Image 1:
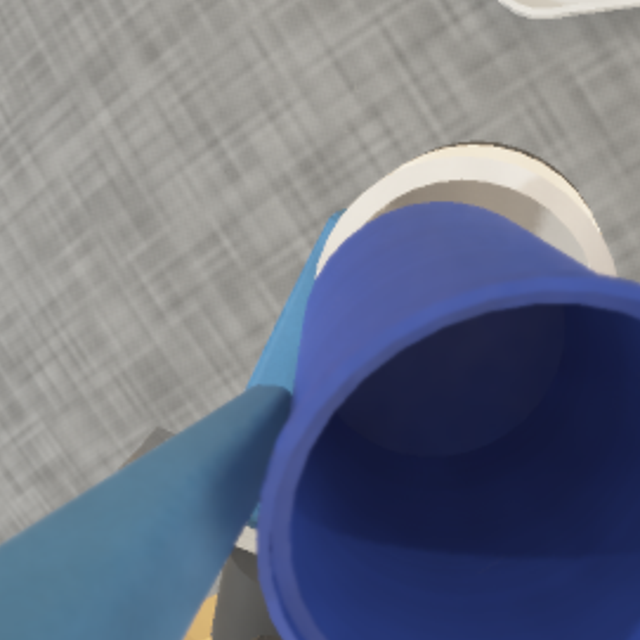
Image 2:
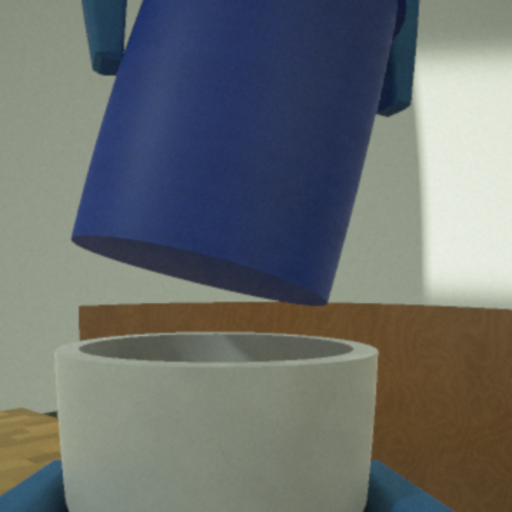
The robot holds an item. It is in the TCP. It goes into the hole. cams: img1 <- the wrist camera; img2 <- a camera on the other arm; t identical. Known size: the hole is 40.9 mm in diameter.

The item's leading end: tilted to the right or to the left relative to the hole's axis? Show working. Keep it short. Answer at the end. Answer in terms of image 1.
Leading end at [439, 337]
50 mm back along its center line: [529, 523]
If it were straight, that would be at [374, 522]
The difference has a component of 148.8 px to the right
At about 12.06 px/mm, that's 148.8 / 12.06 = 12.3 mm
Its back end leans asin(12.3 / 50) = 14° that way, so its leading end points to the left
Answer: Left
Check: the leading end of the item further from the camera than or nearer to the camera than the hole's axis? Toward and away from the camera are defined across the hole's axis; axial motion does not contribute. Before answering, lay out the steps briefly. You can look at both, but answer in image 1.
Image 1: leading end at [439, 337], hole at [464, 313]
Image 2: leading end at [198, 272], hole at [216, 344]
Let g be the gap along the axis, d the offset away from image 1's camera, and s the offset to the right in image 1
s ≈ -2.6 mm
In image 1 it looks 4.2 mm out along the axis: 0.29 g + 0.96 d + 0.03 s = 4.2
In image 2 it looks 10.5 mm out along the axis: 1.0 g - 0.1 d = 10.5
Solving: g = 10.6 mm, d = 1.2 mm
Answer: Further
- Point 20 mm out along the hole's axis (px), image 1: [452, 357]
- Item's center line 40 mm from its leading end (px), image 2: [260, 45]
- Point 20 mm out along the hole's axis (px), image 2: [216, 211]
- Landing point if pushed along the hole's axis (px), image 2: [199, 344]
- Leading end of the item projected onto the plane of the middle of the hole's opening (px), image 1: [446, 315]
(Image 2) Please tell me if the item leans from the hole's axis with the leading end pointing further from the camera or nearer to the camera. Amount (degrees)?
Nearer, 4°
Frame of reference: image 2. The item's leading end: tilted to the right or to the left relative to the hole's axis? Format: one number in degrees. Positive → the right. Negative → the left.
-14
